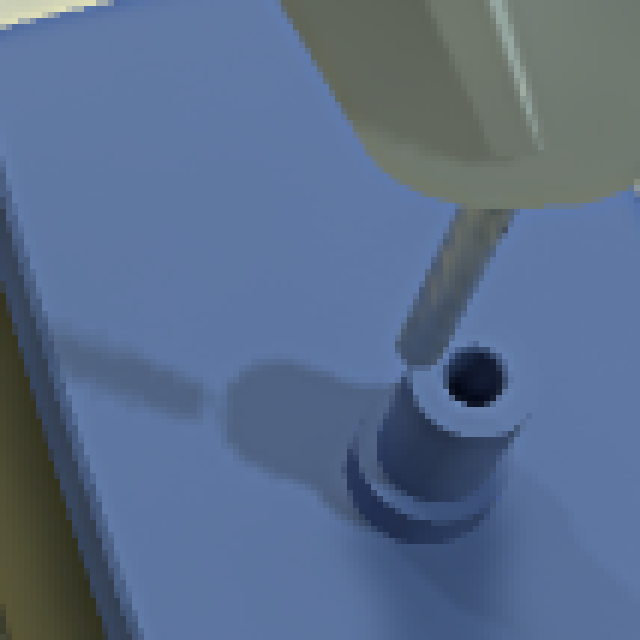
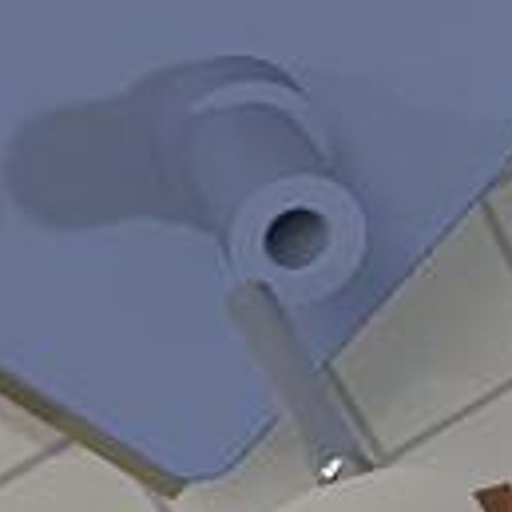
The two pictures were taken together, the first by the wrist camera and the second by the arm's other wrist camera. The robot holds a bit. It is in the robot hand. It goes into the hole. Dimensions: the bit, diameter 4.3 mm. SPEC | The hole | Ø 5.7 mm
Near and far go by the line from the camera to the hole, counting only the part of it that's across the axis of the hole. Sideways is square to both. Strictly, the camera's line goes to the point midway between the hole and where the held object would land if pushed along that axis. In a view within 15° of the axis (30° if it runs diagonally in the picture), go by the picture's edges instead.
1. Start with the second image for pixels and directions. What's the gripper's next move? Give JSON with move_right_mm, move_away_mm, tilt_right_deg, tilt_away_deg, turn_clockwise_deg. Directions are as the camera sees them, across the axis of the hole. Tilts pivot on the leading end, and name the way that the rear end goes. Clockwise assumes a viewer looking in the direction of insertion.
{"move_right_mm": 6.2, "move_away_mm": 0.1, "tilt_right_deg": 0, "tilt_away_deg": 0, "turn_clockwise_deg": 0}
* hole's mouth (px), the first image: (475, 376)
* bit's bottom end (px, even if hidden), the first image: (418, 348)
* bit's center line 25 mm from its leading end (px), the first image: (483, 217)
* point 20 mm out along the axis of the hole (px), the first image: (530, 282)
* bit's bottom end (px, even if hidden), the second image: (249, 300)
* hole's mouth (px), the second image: (298, 241)
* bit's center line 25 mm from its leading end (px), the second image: (329, 447)
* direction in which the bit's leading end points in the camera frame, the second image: [-0.35, -0.53, 0.77]
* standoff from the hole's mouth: 4.9 mm
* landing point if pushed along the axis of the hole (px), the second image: (236, 276)
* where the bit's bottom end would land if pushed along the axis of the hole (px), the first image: (408, 370)
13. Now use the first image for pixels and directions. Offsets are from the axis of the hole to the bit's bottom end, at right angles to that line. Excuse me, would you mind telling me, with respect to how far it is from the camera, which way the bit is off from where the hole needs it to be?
Too near the camera
